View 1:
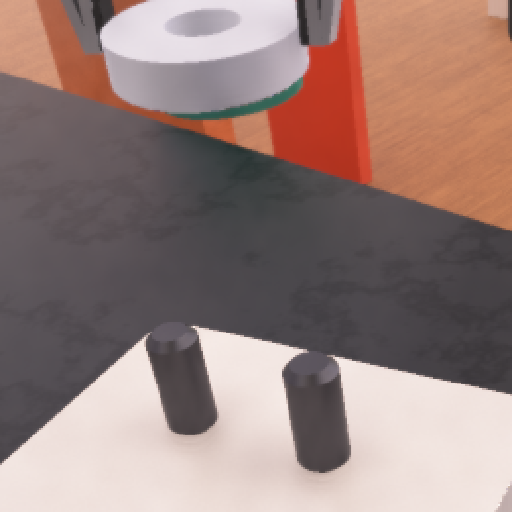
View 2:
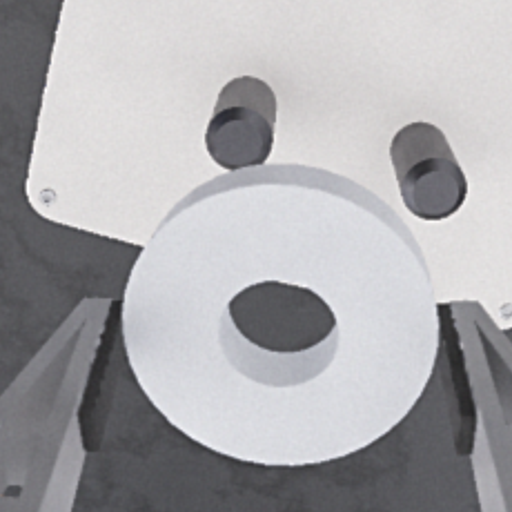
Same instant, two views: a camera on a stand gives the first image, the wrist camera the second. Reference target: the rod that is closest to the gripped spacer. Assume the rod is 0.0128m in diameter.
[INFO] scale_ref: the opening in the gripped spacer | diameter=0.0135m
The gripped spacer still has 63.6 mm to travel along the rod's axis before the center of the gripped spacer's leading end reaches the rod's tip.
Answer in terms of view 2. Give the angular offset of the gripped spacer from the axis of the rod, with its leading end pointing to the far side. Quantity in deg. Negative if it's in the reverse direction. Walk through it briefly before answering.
Leading end at (283, 303)
10 mm back along its center line: (277, 341)
If it were straight, that would be at (282, 344)
The difference has a component of 2.8 px to the near side
At about 7.85 px/mm, that's 2.8 / 7.85 = 0.4 mm
Its rear end leans asin(0.4 / 10) = 2° that way, so its leading end points to the far side
Final answer: 2
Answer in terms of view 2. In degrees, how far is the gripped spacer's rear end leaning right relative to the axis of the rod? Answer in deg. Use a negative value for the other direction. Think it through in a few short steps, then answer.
Leading end at (283, 303)
10 mm back along its center line: (277, 341)
If it were straight, that would be at (282, 344)
The difference has a component of 5.2 px left
At about 9.17 px/mm, that's 5.2 / 9.17 = 0.6 mm
Its rear end leans asin(0.6 / 10) = 3° that way, so its leading end points right
Final answer: -3
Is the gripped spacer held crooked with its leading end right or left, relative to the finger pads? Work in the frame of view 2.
Right
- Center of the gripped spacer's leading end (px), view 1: (210, 70)
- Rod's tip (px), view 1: (309, 362)
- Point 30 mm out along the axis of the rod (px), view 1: (289, 239)
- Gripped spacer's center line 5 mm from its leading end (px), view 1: (206, 42)
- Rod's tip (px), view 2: (238, 143)
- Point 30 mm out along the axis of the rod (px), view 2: (225, 201)
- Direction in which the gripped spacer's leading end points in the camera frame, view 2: [0.04, -0.16, 0.99]
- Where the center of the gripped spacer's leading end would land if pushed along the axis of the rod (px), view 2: (290, 143)
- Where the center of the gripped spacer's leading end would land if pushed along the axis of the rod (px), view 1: (267, 360)
